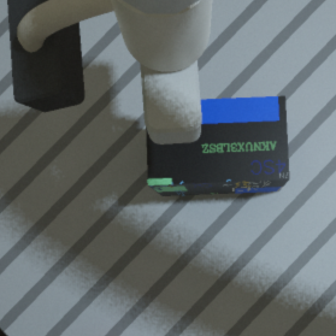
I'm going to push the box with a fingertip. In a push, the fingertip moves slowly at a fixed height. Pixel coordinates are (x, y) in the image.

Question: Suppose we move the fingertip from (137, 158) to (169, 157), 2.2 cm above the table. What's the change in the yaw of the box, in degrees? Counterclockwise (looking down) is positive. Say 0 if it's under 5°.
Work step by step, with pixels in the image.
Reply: In the image, it goes mostly right.
The center of mass is at (218, 150). Projected to the push's height, it's at (218, 155).
The push's line passes through the center of mass.
Pushing right, through the center of mass, slides it with almost no turn.
Answer: 0
